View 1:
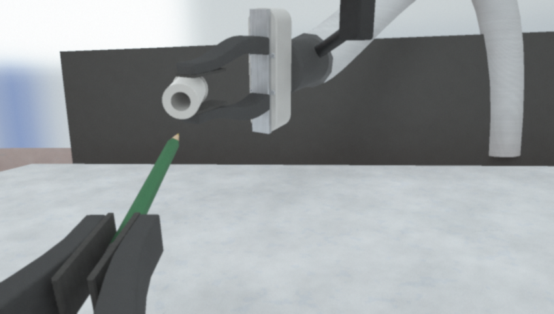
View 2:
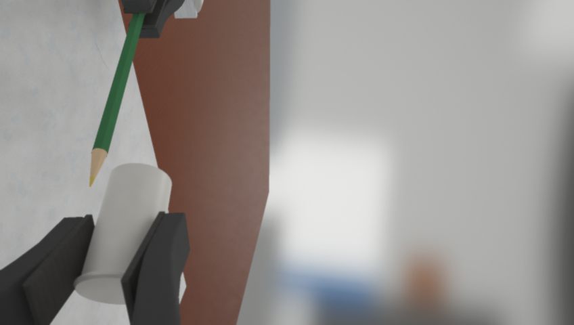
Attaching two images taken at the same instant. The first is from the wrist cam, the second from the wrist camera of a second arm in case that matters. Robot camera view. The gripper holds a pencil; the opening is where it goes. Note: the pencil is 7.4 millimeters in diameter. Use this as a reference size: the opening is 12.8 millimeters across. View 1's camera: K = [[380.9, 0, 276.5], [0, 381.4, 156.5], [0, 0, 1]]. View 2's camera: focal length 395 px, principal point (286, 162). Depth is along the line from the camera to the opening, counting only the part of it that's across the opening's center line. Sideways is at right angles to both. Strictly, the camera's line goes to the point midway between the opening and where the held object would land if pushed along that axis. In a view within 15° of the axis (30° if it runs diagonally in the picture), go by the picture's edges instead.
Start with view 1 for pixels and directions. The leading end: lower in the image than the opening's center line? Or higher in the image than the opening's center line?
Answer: Lower
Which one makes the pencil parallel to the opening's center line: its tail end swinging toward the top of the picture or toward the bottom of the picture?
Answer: Up
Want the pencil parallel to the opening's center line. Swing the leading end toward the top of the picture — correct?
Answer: No
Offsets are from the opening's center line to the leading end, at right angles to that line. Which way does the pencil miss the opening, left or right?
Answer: left
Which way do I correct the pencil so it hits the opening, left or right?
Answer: right
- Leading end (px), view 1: (178, 134)
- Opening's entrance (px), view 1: (180, 101)
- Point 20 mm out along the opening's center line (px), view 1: (175, 108)
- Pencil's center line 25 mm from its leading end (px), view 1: (171, 147)
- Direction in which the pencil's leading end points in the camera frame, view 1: [-0.07, -0.38, 0.92]
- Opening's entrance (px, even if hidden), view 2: (141, 180)
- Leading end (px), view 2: (90, 186)
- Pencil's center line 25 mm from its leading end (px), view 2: (103, 140)
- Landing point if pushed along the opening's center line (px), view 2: (89, 187)
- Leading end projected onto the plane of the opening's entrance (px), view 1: (178, 133)
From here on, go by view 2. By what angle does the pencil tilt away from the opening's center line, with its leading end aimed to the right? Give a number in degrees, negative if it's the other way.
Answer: 1
